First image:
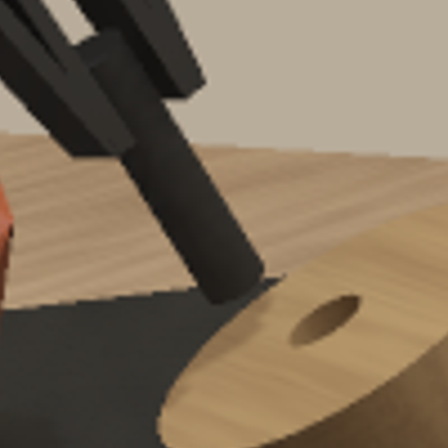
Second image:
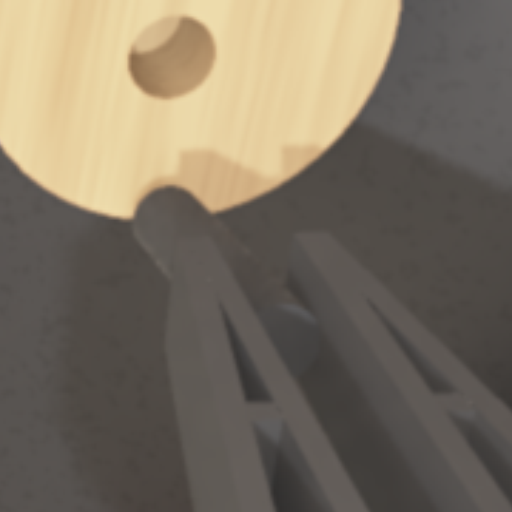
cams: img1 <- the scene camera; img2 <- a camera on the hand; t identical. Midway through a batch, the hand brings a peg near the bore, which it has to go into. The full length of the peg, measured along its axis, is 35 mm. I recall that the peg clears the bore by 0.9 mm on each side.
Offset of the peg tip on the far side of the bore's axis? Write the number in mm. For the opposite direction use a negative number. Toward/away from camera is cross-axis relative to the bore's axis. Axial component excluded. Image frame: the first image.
16.3
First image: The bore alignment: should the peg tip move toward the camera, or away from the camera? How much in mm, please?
Toward, 16.3 mm
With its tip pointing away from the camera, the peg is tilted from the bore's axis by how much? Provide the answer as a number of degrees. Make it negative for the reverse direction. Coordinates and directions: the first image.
7.6
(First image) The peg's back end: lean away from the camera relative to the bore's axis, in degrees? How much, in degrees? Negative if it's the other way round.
-7.6
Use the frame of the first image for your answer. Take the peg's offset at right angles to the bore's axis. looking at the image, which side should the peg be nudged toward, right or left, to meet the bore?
right
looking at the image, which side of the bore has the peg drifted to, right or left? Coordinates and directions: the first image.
left
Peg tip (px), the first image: [235, 282]
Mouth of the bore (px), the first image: [324, 320]
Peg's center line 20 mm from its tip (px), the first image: [154, 152]
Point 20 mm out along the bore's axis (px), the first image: [234, 183]
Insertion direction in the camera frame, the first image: [0.57, 0.75, 0.33]
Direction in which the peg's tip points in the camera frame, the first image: [0.54, 0.71, 0.45]
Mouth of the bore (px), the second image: [172, 57]
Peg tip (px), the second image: [166, 218]
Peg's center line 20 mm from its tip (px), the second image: [224, 283]
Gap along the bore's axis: 4.1 mm
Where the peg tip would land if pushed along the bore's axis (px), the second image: [157, 202]
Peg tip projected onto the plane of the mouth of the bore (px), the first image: [253, 309]
